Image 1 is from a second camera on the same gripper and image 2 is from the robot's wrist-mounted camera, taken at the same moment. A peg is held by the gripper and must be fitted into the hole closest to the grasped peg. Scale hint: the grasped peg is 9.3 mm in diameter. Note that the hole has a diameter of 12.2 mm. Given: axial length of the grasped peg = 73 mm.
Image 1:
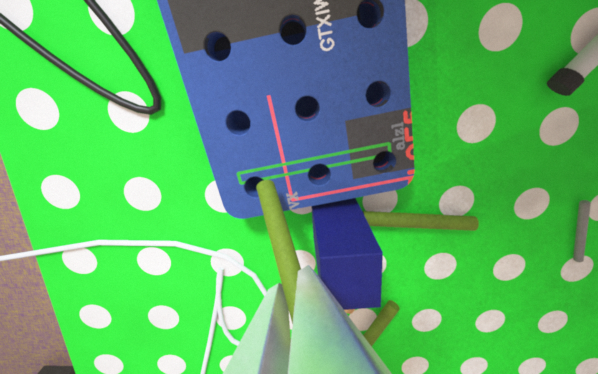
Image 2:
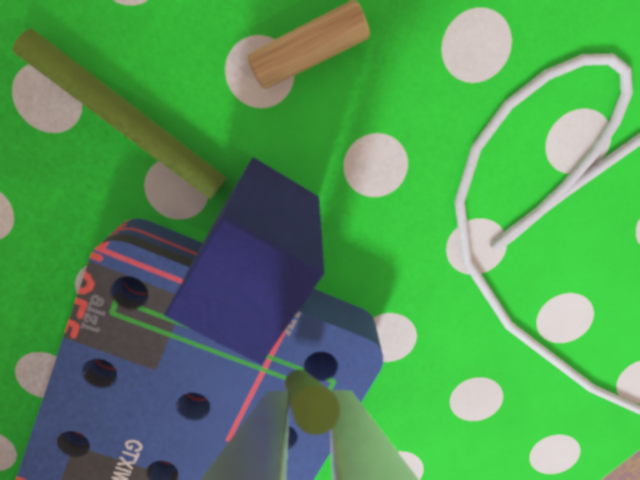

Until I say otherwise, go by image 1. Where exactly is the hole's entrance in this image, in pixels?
[255, 187]
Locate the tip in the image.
[265, 186]
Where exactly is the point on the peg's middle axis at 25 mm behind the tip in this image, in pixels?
[277, 227]
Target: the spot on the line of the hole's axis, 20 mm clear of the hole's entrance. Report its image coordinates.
[250, 202]
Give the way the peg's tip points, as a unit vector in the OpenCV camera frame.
[-0.28, -0.75, 0.59]
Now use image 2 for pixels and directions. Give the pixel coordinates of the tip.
[298, 383]
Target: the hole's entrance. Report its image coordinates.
[320, 366]
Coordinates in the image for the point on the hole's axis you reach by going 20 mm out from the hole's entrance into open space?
[322, 404]
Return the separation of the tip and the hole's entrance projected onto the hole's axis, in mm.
10 mm
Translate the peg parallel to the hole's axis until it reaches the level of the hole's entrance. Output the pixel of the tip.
[298, 366]
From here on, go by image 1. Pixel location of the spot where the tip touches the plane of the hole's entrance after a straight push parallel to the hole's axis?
[267, 179]
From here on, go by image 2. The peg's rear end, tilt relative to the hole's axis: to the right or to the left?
Right
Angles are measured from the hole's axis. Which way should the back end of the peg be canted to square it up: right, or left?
It should be canted left.
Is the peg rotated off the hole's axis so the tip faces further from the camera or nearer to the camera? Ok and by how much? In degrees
Further, 33°
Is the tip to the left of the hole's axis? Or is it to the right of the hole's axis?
Left
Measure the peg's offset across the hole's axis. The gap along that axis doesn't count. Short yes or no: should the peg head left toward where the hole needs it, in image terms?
No
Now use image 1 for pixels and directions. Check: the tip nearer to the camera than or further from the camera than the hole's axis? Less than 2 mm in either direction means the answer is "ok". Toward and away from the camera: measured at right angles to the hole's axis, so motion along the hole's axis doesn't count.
Nearer
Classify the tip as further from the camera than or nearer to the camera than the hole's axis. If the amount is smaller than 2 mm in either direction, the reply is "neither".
Nearer
